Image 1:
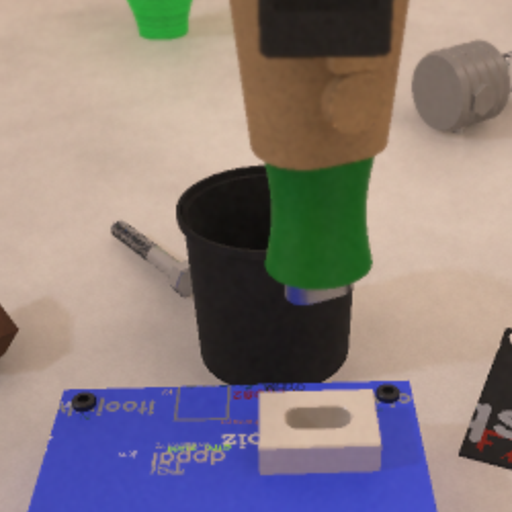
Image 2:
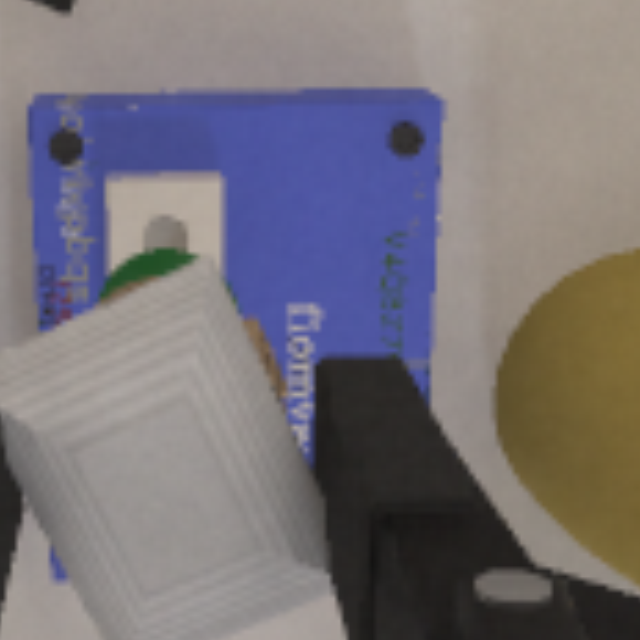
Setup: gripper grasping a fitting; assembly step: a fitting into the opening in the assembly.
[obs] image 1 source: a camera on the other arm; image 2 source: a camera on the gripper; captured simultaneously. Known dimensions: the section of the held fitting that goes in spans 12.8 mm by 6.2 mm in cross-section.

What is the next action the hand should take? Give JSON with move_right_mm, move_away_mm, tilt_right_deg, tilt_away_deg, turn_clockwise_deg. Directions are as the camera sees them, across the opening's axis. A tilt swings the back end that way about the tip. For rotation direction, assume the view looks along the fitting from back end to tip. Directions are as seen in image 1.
{"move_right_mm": 0.0, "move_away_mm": 0.2, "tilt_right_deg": 0, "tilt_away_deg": -1, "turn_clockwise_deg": 24}
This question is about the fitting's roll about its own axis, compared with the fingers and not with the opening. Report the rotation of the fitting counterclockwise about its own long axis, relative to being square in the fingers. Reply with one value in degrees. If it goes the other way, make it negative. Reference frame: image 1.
24.2
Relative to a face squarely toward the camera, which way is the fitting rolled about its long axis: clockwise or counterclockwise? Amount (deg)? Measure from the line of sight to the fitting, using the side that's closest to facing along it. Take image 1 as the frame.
27.1 degrees counterclockwise
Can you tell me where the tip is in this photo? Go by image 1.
(318, 292)
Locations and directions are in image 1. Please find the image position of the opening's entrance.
(318, 416)
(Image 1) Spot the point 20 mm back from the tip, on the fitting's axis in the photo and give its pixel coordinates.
(319, 189)
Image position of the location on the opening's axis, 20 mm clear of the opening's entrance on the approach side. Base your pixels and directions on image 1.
(318, 334)
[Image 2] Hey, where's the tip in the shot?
(168, 310)
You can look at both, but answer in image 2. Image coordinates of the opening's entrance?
(165, 261)
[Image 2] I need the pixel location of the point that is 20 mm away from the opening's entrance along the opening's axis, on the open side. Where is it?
(166, 293)
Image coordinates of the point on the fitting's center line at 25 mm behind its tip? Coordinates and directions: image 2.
(167, 365)
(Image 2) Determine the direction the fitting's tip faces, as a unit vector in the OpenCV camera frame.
[0.00, -0.37, 0.93]
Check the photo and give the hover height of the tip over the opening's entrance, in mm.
30
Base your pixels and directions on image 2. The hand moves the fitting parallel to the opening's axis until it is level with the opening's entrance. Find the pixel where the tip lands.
(166, 260)
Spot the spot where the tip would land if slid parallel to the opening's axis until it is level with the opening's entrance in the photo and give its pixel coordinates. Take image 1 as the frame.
(318, 417)
